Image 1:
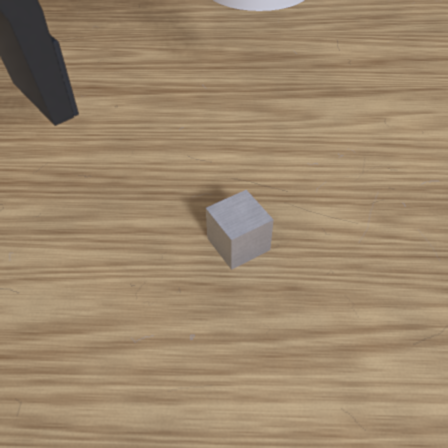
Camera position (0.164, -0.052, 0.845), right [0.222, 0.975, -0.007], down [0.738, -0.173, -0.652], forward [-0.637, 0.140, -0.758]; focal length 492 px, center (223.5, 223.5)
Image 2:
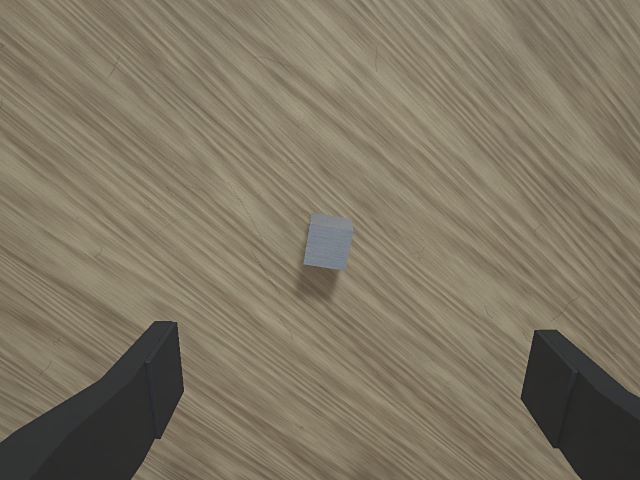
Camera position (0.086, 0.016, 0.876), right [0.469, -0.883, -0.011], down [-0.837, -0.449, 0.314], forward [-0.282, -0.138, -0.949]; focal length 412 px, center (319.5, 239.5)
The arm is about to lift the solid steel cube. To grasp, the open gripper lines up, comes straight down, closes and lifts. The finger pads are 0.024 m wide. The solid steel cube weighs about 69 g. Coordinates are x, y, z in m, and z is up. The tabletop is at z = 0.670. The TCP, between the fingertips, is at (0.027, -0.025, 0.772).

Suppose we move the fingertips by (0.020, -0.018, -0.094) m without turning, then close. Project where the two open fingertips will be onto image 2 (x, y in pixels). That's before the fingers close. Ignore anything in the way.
(290, 231) and (492, 236)

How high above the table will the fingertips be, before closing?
0.008 m

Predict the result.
It's held firmly, and lifts cleanly.
